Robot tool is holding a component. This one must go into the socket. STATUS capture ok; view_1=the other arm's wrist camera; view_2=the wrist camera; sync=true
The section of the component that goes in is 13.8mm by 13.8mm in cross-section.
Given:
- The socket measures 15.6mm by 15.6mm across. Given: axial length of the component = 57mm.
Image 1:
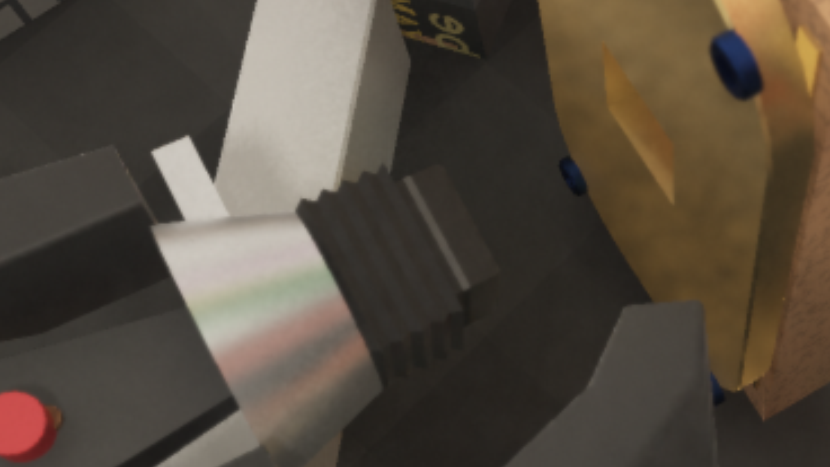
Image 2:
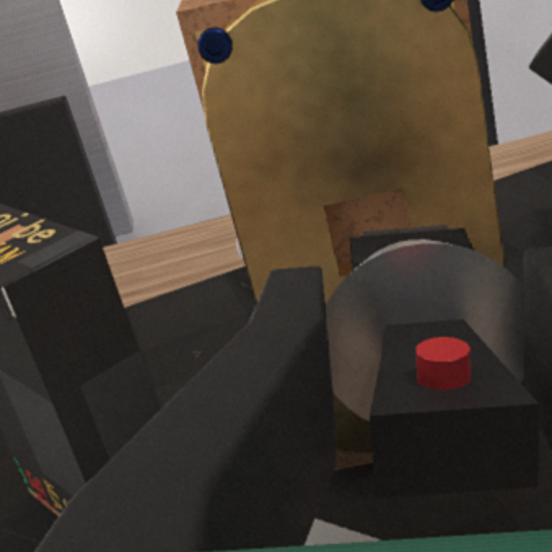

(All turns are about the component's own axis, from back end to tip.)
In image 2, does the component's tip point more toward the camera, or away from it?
Away
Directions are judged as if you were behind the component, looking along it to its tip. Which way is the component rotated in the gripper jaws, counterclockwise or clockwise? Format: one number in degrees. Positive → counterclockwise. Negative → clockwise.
0
